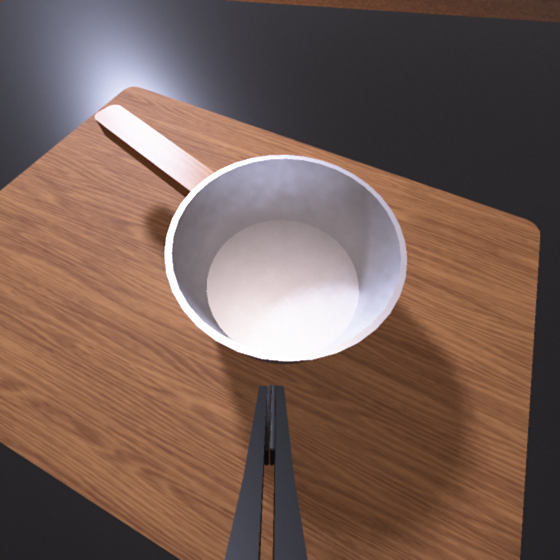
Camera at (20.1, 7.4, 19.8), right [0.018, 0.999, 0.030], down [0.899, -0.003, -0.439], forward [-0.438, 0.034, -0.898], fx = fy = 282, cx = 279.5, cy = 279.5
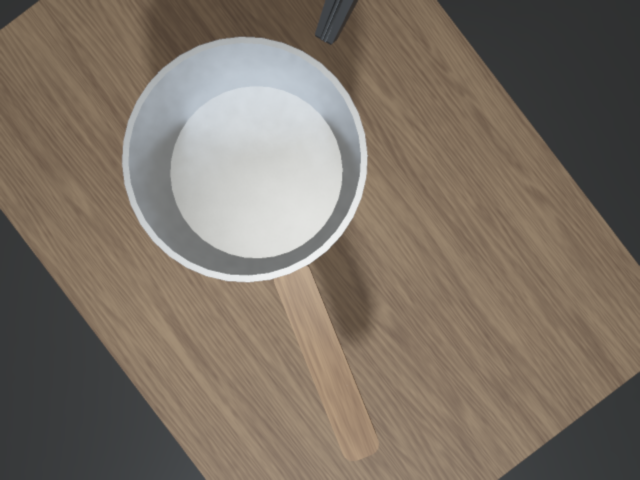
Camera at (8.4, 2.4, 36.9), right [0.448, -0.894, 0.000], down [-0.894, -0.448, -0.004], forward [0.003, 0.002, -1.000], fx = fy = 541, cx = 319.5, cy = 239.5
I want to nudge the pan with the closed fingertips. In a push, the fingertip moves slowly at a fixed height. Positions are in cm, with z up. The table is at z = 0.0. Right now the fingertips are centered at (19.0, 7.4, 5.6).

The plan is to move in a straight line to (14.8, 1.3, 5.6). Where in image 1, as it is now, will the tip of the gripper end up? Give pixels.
(155, 309)

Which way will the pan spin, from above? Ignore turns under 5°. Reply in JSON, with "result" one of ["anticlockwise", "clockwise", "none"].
{"result": "none"}

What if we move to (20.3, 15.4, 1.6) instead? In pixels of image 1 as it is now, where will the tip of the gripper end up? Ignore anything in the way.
(407, 419)

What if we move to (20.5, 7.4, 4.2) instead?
(271, 427)

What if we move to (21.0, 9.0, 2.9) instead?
(302, 436)

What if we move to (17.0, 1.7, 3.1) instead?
(171, 359)

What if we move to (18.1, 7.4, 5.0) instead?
(271, 374)

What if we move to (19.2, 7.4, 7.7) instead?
(271, 393)

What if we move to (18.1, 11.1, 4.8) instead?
(343, 372)
